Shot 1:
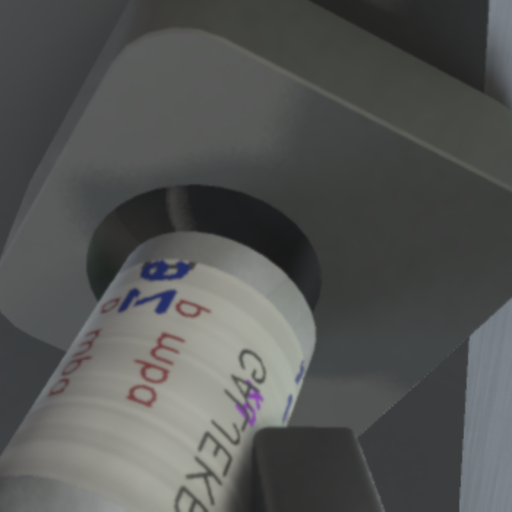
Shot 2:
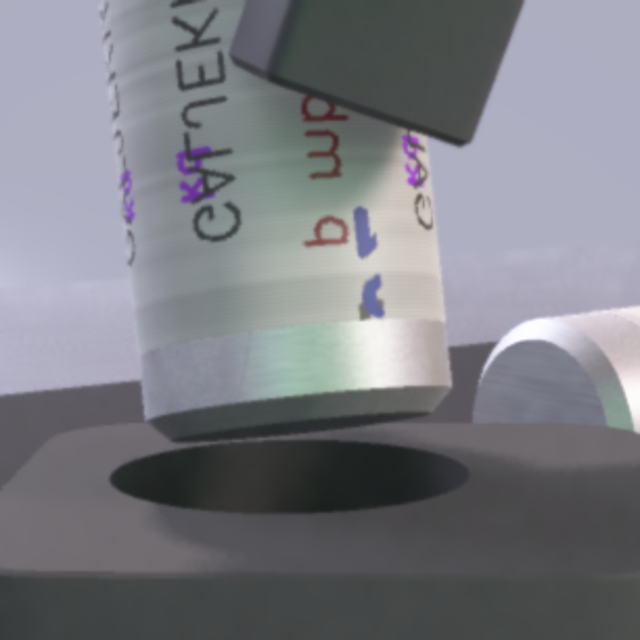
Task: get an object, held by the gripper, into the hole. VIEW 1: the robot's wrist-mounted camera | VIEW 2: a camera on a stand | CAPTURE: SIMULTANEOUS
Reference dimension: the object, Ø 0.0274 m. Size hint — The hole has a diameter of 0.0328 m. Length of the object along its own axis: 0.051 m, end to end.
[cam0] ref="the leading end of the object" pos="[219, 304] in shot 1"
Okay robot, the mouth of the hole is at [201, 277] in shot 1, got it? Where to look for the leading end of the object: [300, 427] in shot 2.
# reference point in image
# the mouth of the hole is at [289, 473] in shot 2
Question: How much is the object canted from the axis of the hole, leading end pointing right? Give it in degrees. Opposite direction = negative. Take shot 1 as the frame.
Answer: 14.7
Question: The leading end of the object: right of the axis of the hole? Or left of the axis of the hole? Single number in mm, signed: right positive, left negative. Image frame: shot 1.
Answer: 3
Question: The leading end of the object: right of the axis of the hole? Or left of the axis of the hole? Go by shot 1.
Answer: right
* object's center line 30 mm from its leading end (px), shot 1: [130, 482]
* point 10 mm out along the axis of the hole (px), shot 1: [194, 330]
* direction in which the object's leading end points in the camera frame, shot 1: [0.39, -0.54, 0.74]
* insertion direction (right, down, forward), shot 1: [0.14, -0.58, 0.80]
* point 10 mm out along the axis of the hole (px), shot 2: [288, 364]
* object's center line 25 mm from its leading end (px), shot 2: [270, 147]
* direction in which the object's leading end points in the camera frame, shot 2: [0.11, 0.99, 0.04]
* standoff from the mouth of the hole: 5 mm
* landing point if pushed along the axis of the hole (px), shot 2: [301, 479]
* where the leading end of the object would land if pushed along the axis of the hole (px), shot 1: [222, 279]
